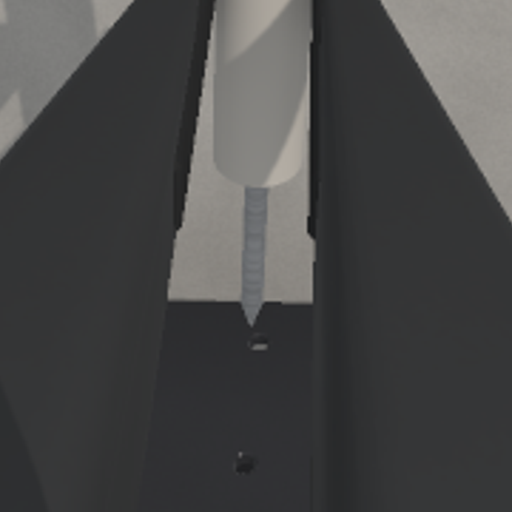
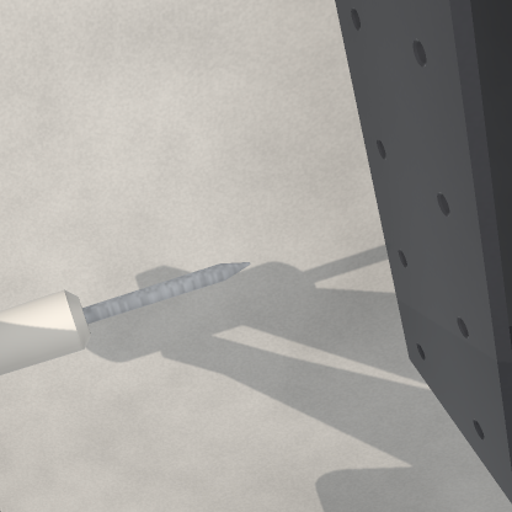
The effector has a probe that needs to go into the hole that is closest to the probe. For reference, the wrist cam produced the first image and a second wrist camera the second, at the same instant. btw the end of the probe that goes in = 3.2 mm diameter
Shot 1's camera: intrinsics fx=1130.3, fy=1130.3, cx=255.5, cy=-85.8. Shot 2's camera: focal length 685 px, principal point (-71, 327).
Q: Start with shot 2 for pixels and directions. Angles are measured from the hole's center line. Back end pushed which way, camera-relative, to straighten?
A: Away from the camera.

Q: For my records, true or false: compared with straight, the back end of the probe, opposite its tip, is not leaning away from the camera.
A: True

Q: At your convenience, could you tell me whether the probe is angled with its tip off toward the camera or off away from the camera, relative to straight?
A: Away

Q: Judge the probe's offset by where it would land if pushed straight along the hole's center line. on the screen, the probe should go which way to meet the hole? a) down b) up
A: a

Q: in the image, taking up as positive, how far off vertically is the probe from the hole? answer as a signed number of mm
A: +1 mm

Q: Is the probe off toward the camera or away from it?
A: toward
